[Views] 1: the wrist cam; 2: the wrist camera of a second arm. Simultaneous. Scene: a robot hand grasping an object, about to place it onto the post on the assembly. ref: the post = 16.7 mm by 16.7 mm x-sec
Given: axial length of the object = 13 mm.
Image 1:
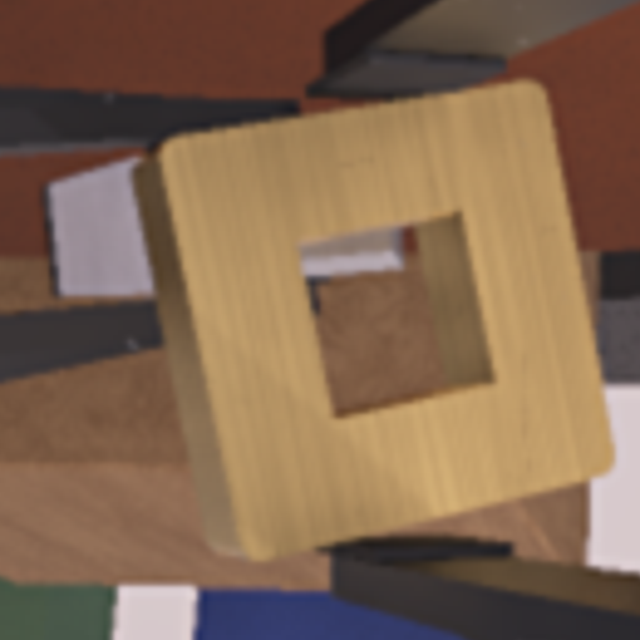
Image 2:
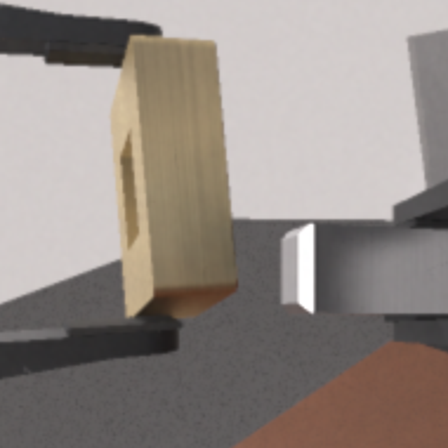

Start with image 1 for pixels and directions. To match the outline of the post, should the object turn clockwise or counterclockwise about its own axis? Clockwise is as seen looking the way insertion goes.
clockwise

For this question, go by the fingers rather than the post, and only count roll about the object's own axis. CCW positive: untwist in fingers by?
-11°

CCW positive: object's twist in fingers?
+11°

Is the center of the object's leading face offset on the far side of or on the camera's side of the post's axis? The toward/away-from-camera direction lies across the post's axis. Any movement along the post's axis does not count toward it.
camera's side

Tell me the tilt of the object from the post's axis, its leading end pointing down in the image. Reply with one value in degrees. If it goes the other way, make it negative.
4

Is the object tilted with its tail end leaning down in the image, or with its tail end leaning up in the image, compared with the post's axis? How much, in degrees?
up, 4°
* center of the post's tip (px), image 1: (336, 200)
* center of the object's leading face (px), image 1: (354, 321)
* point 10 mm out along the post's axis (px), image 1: (366, 196)
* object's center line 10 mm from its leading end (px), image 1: (388, 315)
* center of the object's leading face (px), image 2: (204, 192)
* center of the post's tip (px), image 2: (290, 270)
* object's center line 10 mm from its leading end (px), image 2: (146, 193)
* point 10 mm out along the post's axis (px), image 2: (238, 268)
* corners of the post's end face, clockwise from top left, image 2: (281, 240), (299, 234), (299, 302), (281, 304)
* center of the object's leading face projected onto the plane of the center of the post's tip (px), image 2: (297, 198)
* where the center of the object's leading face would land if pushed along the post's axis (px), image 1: (302, 320)
